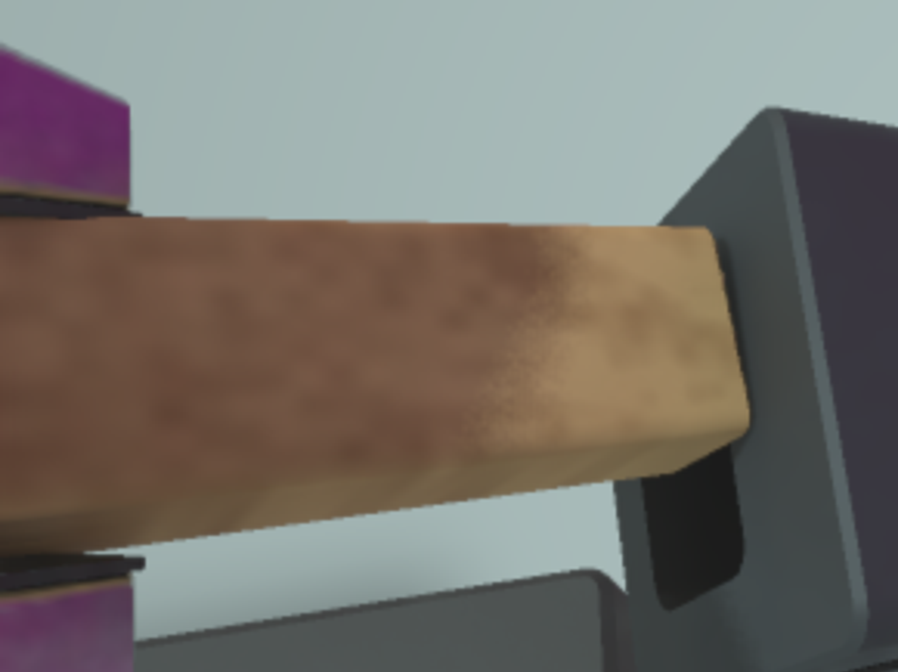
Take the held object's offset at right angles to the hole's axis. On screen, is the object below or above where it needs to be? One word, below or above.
above
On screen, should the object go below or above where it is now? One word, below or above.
below
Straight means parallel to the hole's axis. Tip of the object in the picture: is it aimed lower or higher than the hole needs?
higher
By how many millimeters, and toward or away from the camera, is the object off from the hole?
3.8 mm toward the camera.
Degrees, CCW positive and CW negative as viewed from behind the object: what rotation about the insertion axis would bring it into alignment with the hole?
3°
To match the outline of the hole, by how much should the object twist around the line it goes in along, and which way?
Anticlockwise, 3°.
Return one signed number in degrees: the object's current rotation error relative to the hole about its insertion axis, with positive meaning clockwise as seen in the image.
3
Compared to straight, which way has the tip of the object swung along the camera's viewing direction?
Away from the camera
